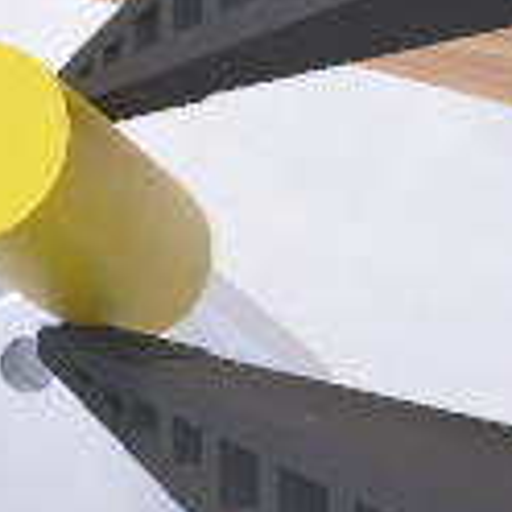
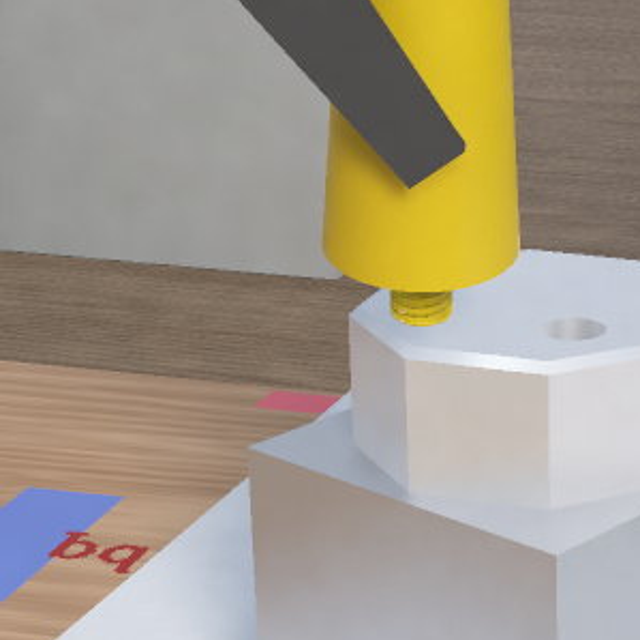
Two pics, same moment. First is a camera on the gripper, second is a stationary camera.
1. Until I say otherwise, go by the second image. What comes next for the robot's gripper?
Swing the held part's tail end 2° left and 12° to the far side, pivoting on its tip. Move the held part 0.0246 m right and 0.0191 m to the far side. Then push it straight in.
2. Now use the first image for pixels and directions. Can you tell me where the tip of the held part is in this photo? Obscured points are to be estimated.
[138, 264]
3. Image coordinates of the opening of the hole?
[27, 364]
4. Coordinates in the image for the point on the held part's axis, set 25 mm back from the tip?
[102, 237]
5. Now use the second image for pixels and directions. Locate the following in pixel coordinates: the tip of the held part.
[421, 312]
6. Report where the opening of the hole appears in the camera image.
[573, 329]
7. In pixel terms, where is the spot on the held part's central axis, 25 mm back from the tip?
[422, 171]
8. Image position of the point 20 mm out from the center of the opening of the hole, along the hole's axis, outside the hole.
[572, 215]
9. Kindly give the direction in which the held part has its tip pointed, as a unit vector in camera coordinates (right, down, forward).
[-0.11, 0.85, 0.52]
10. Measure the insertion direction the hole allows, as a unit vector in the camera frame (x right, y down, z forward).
[-0.05, 0.94, 0.34]
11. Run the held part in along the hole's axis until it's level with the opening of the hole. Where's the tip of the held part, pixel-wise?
[423, 370]
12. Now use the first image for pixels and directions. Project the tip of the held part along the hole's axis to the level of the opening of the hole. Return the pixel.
[147, 262]
